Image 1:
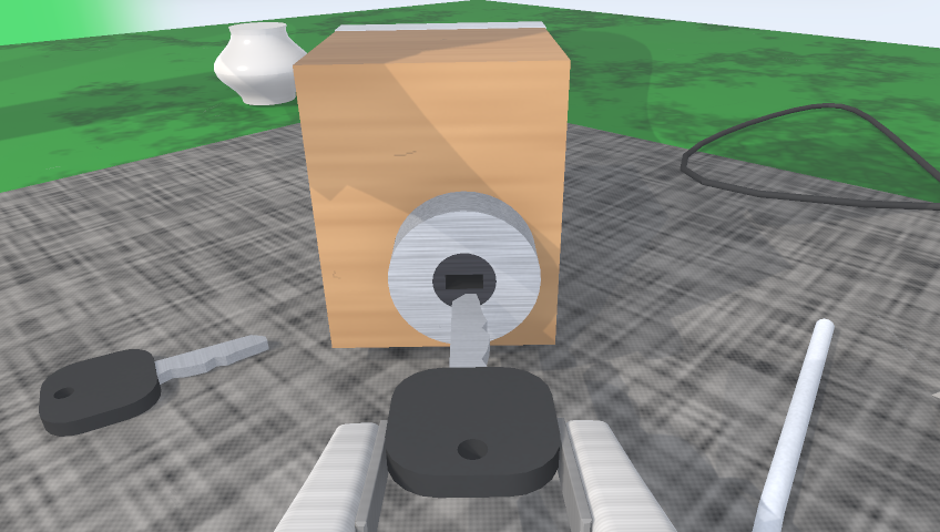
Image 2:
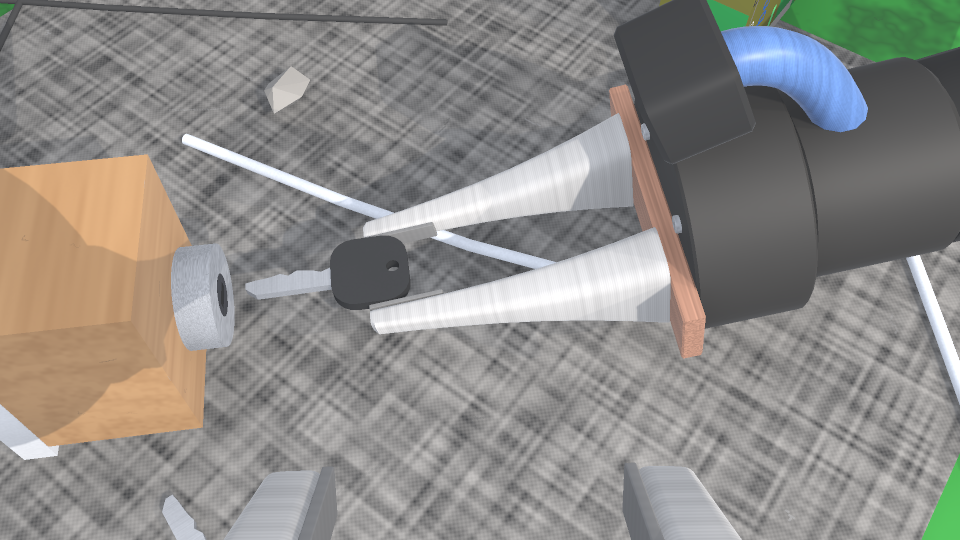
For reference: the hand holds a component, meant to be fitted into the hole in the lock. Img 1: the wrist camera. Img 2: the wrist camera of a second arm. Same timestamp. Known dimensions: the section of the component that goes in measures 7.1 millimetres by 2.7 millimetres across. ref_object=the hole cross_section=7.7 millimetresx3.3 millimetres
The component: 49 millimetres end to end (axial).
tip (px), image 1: (470,300)
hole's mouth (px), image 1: (464,281)
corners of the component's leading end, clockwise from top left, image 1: (465,293), (476,293), (476,306), (465,306)
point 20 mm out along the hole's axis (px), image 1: (464,336)
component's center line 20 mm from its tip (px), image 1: (471,356)
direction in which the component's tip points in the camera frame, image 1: [-0.01, -0.43, 0.90]
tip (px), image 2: (246,288)
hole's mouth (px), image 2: (222,294)
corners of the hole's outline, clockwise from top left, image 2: (221,281), (224,287), (223,308), (220,303)
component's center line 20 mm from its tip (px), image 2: (312,279)
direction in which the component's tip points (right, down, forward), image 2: [-0.99, 0.13, -0.05]
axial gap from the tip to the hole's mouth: 7.2 mm
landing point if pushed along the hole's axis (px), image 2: (222,291)
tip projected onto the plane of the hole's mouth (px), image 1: (470,282)
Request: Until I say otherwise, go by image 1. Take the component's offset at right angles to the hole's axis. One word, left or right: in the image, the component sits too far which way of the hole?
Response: right
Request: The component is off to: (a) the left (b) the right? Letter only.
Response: b
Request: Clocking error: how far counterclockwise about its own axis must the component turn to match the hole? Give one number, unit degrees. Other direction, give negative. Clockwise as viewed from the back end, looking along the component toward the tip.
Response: 0
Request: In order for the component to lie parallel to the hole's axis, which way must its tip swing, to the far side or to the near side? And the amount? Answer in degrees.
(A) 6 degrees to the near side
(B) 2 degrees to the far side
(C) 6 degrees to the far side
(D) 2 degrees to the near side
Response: D
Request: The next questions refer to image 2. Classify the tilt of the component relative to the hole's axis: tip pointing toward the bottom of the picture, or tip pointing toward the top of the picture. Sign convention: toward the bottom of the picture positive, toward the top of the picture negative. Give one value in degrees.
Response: 1
